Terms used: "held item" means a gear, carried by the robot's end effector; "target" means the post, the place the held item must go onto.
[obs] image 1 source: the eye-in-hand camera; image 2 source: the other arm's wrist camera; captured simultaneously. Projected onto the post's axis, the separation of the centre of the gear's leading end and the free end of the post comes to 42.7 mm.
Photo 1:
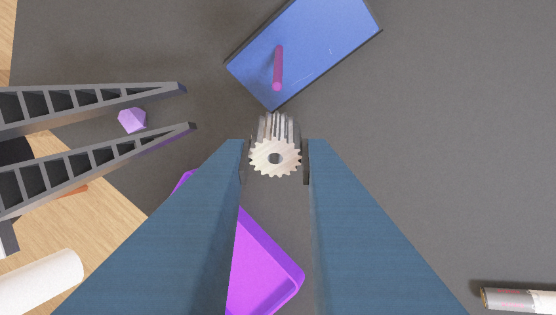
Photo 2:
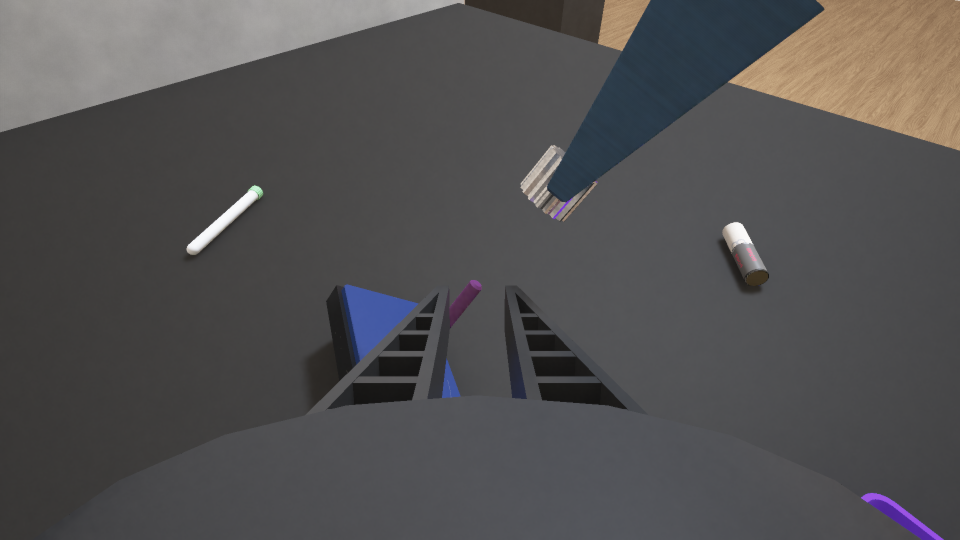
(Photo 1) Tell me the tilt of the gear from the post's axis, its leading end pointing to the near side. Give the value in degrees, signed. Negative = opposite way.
1
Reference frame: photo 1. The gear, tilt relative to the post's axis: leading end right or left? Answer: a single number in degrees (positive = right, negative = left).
1
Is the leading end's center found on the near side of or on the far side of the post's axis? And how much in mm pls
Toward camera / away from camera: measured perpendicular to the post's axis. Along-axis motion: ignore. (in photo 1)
0.1 mm to the far side
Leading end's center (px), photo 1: (276, 131)
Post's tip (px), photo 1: (276, 87)
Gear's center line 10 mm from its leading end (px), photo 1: (275, 145)
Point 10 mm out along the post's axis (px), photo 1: (276, 96)
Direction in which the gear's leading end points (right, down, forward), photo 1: [0.03, -0.66, 0.75]
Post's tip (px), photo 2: (477, 283)
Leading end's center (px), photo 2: (542, 202)
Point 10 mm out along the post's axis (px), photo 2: (491, 265)
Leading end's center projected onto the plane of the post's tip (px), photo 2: (478, 282)
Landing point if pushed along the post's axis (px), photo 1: (279, 87)
